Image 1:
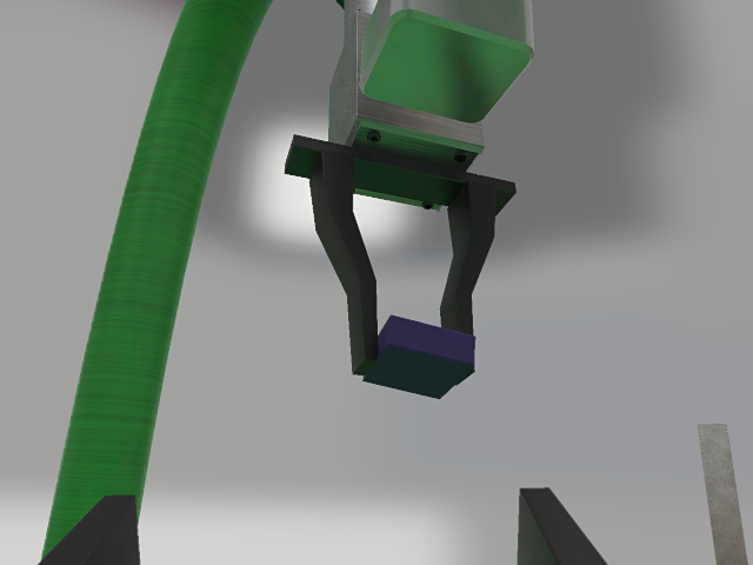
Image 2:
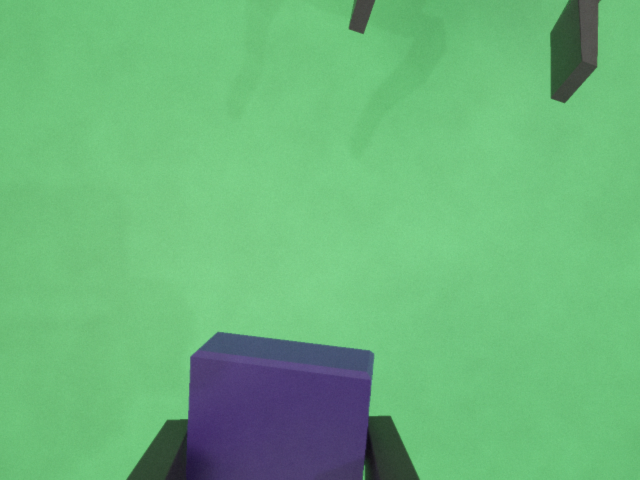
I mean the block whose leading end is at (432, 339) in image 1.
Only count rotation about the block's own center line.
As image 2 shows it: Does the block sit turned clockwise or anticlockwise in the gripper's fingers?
Clockwise
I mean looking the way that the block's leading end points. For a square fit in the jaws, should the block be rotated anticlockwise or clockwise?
Clockwise
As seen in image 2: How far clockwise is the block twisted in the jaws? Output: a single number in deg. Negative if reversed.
10
